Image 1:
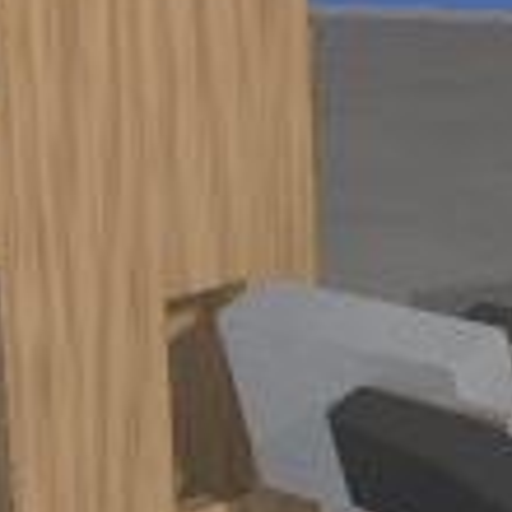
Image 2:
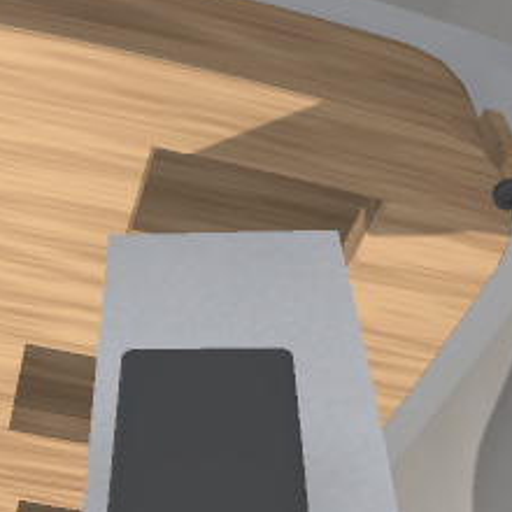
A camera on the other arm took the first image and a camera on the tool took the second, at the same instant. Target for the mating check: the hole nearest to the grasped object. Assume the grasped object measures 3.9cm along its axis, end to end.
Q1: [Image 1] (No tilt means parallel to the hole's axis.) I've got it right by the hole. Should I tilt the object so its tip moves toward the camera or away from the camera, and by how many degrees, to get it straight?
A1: Tip away from the camera, 4°
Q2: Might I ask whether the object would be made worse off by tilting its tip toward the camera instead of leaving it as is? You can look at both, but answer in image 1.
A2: Yes
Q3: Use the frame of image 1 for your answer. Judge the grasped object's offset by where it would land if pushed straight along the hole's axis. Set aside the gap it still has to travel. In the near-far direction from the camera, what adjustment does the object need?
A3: Move it farther from the camera.
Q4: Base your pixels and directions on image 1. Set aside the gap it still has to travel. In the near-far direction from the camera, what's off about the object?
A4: It's too near the camera.
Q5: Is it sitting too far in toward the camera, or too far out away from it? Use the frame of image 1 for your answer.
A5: Too far in toward the camera
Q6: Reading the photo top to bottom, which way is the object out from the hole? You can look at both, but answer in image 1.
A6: Toward the top
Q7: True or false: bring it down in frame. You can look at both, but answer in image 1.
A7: True
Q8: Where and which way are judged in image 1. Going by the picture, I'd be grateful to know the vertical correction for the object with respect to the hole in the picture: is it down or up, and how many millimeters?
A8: Down, 4 mm
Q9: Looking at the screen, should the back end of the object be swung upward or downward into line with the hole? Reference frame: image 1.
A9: downward
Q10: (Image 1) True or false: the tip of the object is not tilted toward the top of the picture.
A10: True
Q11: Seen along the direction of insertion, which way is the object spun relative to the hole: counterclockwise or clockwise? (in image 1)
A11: It's spun counterclockwise.
